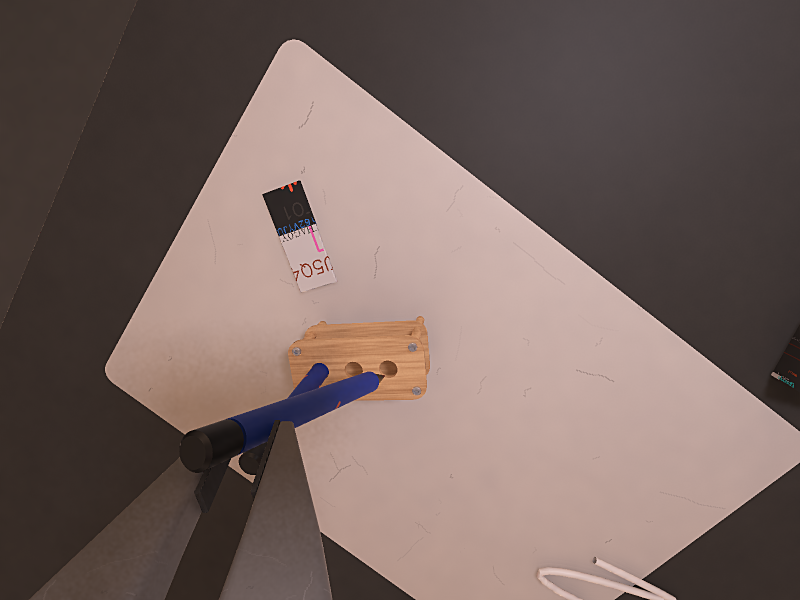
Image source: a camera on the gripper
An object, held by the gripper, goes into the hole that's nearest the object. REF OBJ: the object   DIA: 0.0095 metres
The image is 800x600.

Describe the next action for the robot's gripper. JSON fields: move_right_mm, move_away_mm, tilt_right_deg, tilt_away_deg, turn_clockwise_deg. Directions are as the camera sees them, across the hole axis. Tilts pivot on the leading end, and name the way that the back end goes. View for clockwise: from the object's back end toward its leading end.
{"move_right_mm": 0.8, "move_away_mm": 0.4, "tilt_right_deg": 16, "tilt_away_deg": 13, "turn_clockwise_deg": 0}
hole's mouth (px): (388, 369)
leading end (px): (383, 376)
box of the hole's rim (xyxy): [378, 360, 397, 377]
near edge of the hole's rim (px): (391, 361)
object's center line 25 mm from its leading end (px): (364, 383)
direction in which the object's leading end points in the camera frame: [0.31, 0.05, 0.95]
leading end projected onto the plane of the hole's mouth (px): (387, 368)
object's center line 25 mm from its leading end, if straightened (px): (374, 400)
